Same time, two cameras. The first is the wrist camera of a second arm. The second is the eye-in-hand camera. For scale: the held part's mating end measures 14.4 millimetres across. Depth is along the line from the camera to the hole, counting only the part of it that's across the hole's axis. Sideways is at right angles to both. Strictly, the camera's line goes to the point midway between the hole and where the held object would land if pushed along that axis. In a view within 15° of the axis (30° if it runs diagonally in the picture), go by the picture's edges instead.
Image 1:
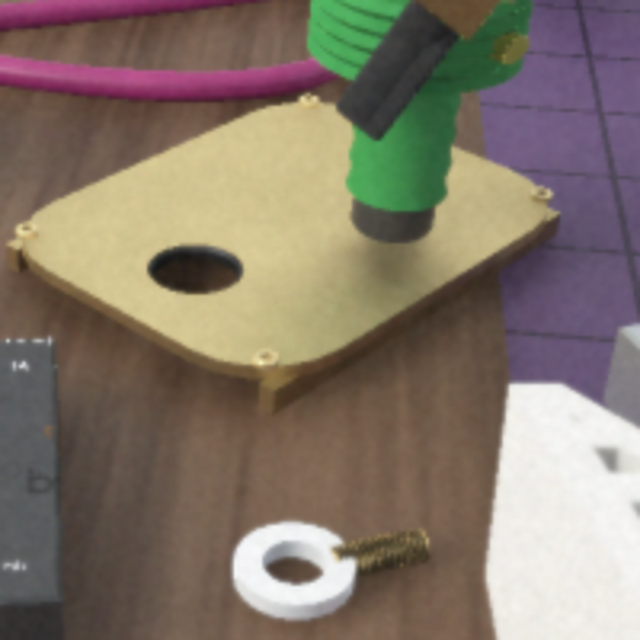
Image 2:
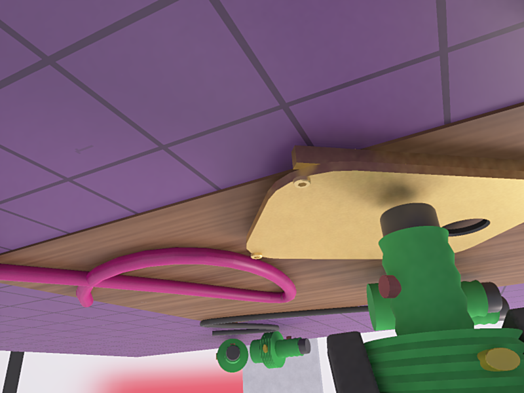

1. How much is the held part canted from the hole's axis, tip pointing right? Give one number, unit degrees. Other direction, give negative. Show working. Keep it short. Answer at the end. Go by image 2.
Tip at (406,213)
30 mm back along its center line: (433,330)
If it were straight, that would be at (434,330)
The difference has a component of 0.4 px left
At about 4.53 px/mm, that's 0.4 / 4.53 = 0.1 mm
Its rear end leans asin(0.1 / 30) = 0° that way
Final answer: 0
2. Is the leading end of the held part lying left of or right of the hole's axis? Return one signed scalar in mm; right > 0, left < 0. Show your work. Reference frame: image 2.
Tip at (406,213), hole at (462,228)
Gap along the axis ≈ 3.3 mm
Pushed straight in, it lands at (403,202)
Its miss has a component of 49.4 px left
Scale that way ≈ 3.61 px/mm
Offset = 49.4 / 3.61 = 13.7 mm
Final answer: -13.7
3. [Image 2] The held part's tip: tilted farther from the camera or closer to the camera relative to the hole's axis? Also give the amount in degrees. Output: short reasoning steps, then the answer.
If it were straight, the held part would be seen about 69° from end-on
It's seen about 68° from end-on
Its rear end leans 69 - 68 = 1° closer to the camera, so its tip points farther from the camera
Final answer: farther, 1°
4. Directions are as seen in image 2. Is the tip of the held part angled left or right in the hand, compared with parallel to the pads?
right
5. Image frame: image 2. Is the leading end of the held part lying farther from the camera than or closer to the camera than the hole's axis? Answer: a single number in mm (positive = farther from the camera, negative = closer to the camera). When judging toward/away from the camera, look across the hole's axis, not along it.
-32.9
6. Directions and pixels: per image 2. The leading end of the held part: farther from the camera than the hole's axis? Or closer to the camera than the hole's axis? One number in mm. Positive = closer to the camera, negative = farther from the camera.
32.9
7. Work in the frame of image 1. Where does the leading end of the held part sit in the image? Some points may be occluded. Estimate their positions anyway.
(391,223)
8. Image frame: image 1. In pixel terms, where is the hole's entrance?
(195,268)
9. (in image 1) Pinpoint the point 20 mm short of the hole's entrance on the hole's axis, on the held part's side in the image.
(197,162)
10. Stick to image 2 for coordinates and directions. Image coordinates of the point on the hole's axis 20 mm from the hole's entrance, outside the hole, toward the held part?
(481,289)
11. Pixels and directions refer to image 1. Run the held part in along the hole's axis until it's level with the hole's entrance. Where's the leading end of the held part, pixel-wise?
(389,240)
